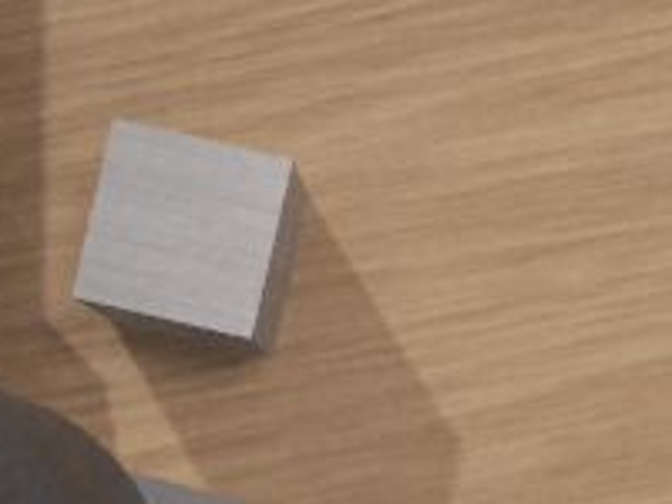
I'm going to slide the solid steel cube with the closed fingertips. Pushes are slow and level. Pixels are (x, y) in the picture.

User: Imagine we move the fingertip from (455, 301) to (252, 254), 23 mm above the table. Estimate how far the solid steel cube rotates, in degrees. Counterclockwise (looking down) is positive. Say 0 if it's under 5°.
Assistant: 0
